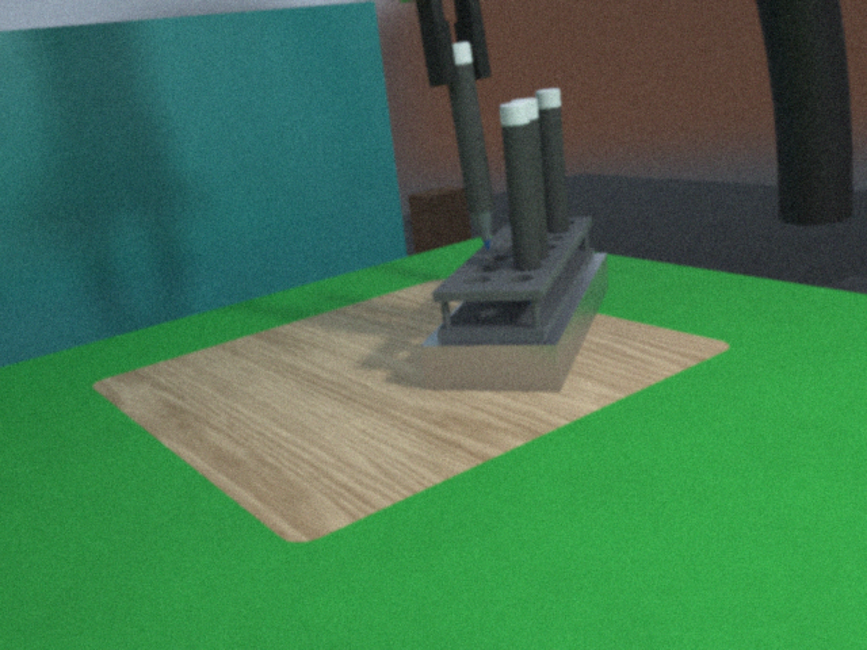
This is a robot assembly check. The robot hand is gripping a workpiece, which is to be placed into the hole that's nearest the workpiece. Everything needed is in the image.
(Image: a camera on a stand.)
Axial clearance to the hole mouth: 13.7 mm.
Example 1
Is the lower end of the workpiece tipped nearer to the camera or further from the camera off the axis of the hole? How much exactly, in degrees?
Nearer, 3°

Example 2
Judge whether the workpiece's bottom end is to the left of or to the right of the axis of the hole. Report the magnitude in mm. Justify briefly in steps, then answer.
Lower end at [487, 249], hole at [487, 268]
Gap along the axis ≈ 13.7 mm
Pushed straight in, it lands at [489, 269]
Its miss has a component of 2.2 px to the right
Scale that way ≈ 1.5 px/mm
Offset = 2.2 / 1.5 = 1.5 mm
So: Right, 1.5 mm

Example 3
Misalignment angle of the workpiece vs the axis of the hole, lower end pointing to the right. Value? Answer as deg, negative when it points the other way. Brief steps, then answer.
Lower end at [487, 249]
50 mm back along its center line: [475, 174]
If it were straight, that would be at [480, 174]
The difference has a component of 4.5 px to the left
At about 1.55 px/mm, that's 4.5 / 1.55 = 2.9 mm
Its top leans asin(2.9 / 50) = 3° that way, so its lower end points to the right
So: 3
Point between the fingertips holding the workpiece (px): [460, 82]
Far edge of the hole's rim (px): [487, 265]
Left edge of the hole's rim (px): [474, 270]
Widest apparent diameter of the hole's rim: 27 px
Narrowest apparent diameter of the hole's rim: 7 px
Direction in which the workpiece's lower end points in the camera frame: [0.17, 0.96, 0.23]
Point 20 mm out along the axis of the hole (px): [484, 239]
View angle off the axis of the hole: 76°
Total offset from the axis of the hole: 3.9 mm
